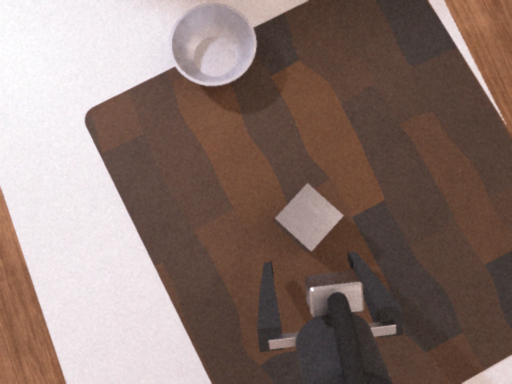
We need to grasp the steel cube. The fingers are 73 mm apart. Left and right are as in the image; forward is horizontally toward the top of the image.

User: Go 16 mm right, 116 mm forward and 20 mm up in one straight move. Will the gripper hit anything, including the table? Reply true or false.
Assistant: true
